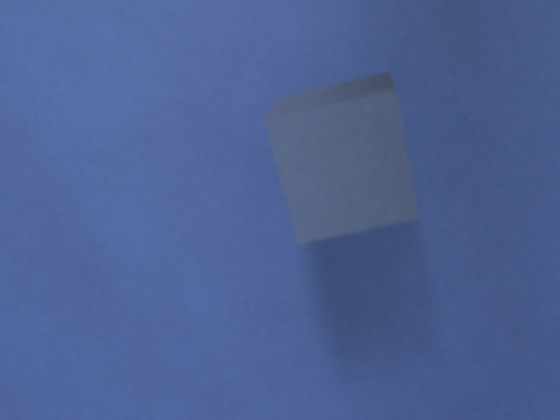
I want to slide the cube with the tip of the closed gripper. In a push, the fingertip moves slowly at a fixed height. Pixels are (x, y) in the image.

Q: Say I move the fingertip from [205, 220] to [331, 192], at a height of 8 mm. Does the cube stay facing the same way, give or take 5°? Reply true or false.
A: false
